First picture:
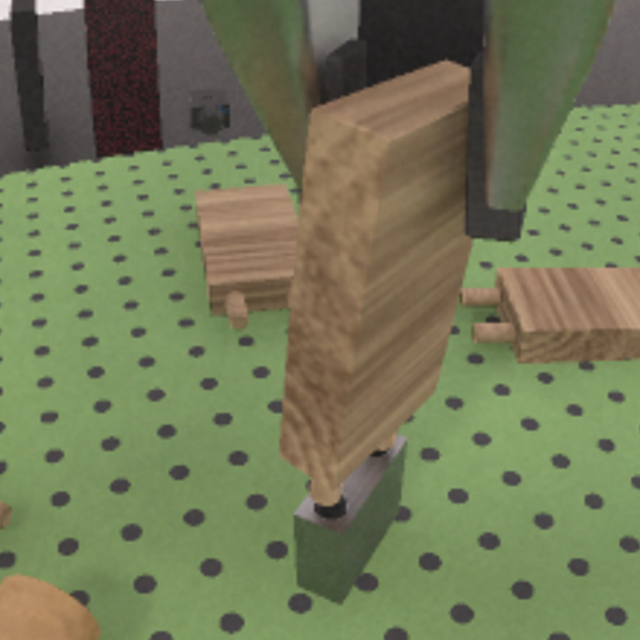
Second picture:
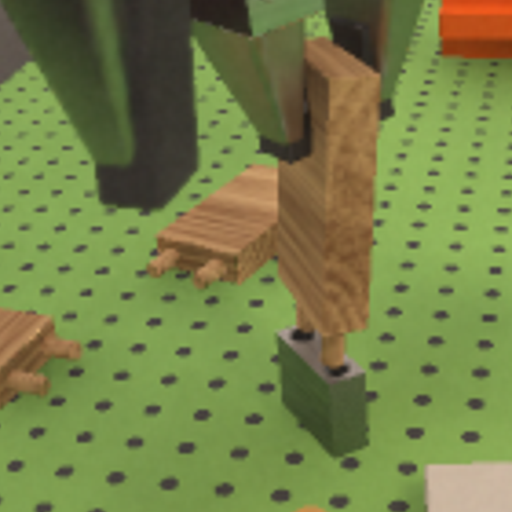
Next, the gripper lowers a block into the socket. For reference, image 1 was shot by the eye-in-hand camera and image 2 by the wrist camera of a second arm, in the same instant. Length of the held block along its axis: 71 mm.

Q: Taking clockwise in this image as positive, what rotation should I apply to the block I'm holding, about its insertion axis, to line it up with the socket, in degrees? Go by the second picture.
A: -9°
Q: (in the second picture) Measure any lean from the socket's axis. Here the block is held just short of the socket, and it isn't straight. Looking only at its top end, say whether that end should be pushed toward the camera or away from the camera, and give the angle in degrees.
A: Toward the camera, 3°
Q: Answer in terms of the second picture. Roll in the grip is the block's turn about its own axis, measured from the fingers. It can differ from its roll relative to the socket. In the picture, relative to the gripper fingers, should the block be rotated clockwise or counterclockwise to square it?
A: It should be rotated counterclockwise.
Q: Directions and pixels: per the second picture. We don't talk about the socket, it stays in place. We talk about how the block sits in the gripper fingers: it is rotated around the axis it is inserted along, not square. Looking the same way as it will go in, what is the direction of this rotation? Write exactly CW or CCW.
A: CW
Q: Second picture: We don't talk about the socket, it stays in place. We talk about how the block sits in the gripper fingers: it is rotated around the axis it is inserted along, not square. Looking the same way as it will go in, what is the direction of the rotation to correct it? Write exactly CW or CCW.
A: CCW
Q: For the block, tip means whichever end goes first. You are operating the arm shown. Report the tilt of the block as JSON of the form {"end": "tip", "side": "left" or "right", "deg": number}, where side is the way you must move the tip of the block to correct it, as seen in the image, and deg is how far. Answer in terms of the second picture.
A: {"end": "tip", "side": "right", "deg": 5}
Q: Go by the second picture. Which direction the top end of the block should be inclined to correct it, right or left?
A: It should be inclined to the left.
